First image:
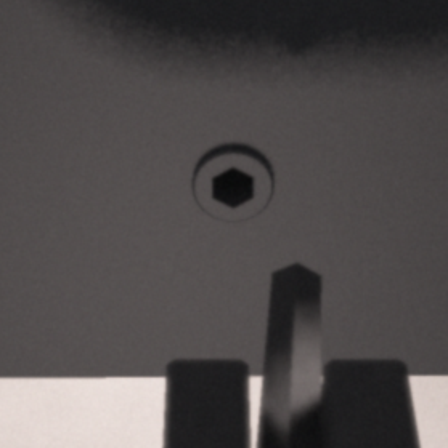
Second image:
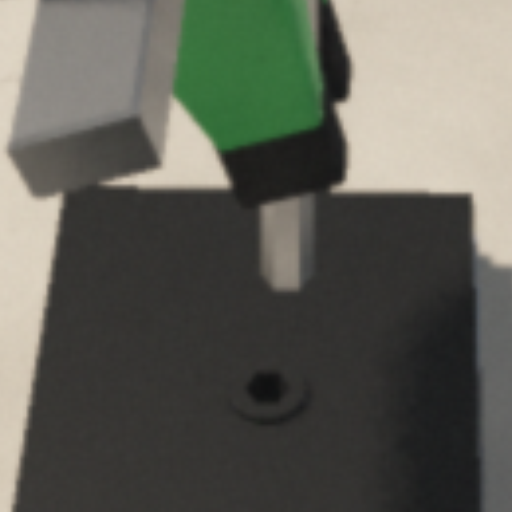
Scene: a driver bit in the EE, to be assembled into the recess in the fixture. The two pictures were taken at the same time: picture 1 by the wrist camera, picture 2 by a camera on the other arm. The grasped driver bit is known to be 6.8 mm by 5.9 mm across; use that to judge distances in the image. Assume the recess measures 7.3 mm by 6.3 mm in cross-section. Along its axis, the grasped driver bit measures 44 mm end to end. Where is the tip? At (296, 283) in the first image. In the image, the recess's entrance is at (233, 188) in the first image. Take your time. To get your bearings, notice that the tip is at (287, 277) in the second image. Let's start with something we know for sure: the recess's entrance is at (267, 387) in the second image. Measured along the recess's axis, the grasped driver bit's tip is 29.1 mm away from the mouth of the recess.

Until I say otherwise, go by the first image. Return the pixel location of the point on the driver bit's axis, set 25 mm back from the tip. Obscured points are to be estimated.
(288, 436)

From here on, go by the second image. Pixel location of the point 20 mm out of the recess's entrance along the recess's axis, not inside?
(266, 290)

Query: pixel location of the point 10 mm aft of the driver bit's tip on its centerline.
(287, 213)

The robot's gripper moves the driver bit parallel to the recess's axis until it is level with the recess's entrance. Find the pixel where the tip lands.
(285, 423)

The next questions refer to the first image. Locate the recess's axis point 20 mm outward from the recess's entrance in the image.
(235, 263)

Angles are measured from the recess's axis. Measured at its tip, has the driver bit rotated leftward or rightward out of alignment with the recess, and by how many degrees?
Rightward, 6°

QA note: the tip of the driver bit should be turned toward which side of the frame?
Left

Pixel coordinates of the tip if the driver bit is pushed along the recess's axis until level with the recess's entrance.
(281, 169)

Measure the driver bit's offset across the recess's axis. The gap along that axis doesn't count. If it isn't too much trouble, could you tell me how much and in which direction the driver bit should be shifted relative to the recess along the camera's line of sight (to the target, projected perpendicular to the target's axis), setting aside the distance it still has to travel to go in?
2.6 mm away from the camera

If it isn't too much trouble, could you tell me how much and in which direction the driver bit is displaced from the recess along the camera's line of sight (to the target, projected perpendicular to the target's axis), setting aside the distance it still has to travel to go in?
2.6 mm toward the camera
